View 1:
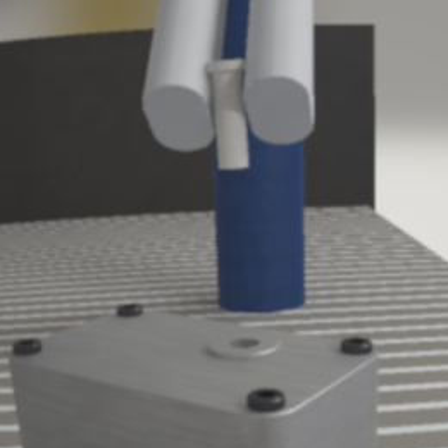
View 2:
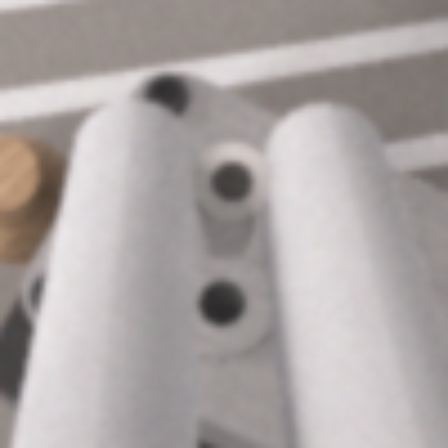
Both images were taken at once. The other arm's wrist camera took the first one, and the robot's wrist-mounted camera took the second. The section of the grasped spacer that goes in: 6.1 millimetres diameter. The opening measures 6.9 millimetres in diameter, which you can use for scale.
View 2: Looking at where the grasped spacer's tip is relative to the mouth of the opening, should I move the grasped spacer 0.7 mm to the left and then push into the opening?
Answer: Not yet. Swing the grasped spacer's top 2 deg to the left, pivoting on its tip. Then make that move, and guide it straight in.
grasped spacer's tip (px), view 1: [233, 167]
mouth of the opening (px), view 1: [243, 343]
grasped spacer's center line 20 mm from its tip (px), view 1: [227, 70]
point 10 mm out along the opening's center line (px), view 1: [242, 298]
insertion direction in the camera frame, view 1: [0.01, 0.95, 0.30]
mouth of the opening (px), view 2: [222, 303]
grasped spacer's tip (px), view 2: [225, 235]
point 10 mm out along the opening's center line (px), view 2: [221, 288]
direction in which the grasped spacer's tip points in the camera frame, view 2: [-0.06, 0.48, 0.88]
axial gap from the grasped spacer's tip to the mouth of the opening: 37.8 mm
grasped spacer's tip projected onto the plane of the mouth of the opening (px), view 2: [227, 301]
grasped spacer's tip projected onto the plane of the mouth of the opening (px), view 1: [240, 343]
